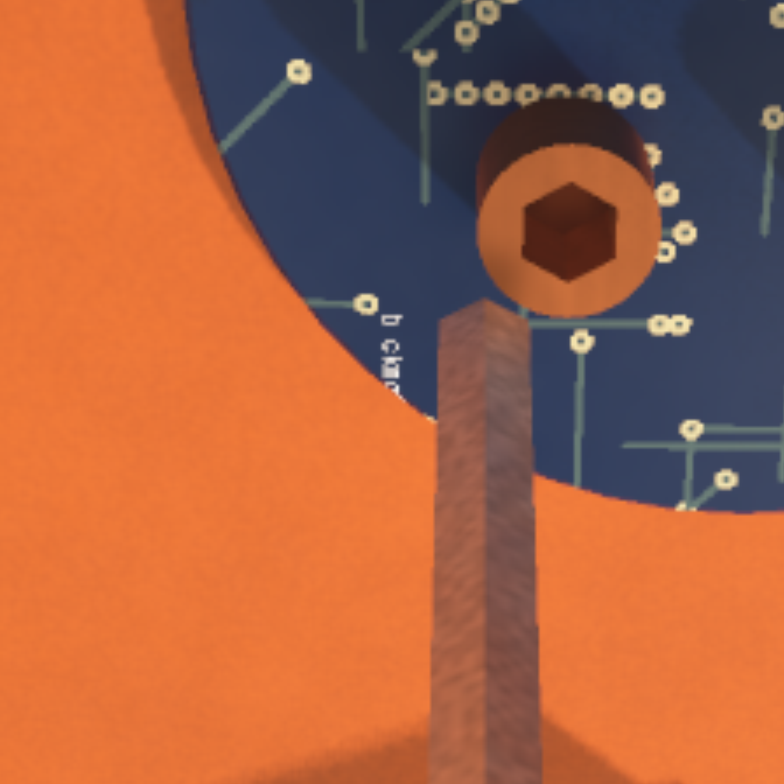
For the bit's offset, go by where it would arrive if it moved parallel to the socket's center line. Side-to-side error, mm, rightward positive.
-6 mm

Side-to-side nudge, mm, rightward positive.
6 mm

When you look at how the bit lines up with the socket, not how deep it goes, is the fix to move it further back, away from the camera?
No

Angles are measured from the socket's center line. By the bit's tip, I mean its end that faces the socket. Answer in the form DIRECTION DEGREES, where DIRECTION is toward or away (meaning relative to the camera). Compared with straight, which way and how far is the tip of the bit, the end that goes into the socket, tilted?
toward 8

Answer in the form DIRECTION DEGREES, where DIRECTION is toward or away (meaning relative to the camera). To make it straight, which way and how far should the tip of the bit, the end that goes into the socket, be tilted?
away 8

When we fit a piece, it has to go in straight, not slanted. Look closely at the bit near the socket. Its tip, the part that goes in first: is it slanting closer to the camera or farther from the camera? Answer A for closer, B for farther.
A
